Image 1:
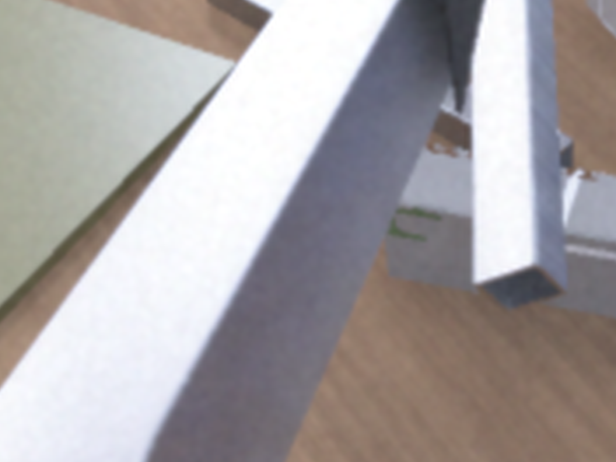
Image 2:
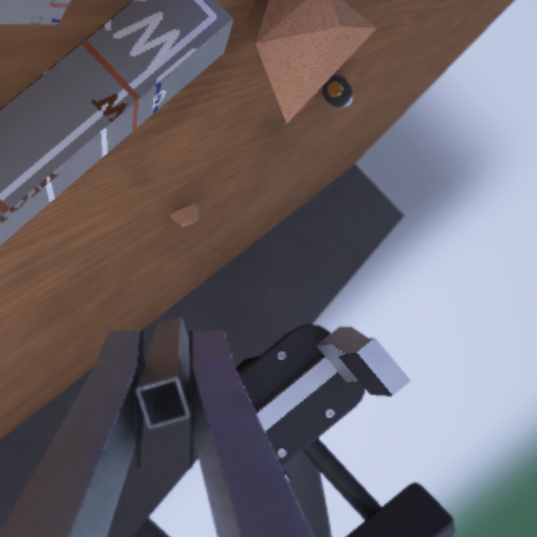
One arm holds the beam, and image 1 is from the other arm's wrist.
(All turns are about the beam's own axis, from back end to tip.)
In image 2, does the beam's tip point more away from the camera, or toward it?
away

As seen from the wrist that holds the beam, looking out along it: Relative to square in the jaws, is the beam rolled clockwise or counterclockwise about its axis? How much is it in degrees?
16.8 degrees counterclockwise
